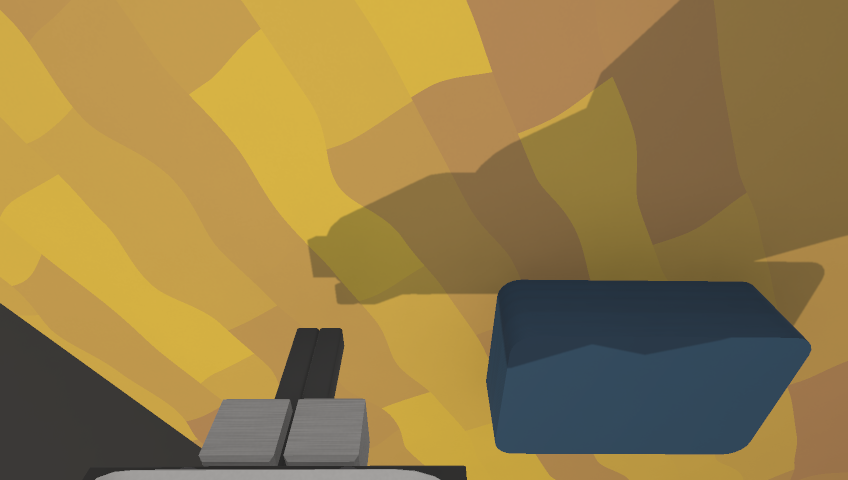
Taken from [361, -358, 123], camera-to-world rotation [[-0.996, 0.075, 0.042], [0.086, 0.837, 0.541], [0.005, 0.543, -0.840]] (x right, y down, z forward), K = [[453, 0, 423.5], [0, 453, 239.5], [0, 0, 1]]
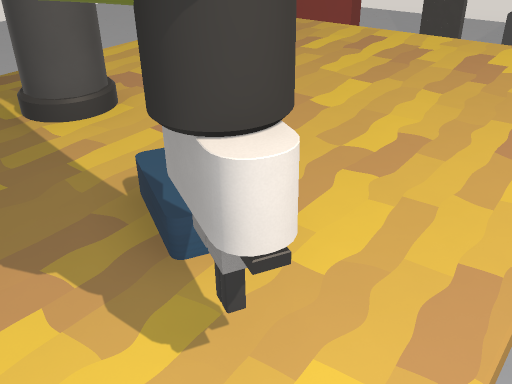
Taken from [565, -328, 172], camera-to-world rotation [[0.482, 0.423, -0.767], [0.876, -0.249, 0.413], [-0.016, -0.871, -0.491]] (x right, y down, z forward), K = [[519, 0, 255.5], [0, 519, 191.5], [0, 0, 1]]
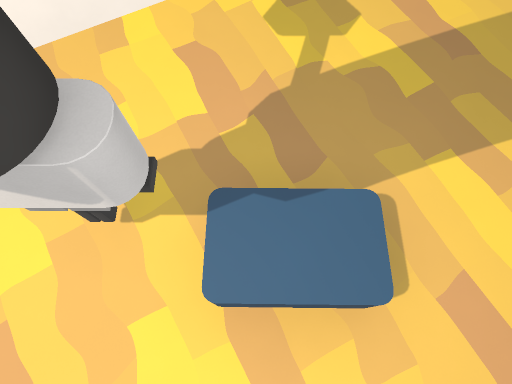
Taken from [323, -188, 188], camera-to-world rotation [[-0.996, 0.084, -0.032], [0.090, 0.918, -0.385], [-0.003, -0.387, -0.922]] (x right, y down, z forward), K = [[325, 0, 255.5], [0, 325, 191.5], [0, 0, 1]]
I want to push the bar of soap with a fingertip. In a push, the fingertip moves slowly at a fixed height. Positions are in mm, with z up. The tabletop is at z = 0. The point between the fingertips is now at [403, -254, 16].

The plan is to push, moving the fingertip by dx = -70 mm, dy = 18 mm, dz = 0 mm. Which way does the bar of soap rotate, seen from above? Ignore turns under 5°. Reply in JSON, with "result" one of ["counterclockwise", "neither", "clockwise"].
{"result": "neither"}
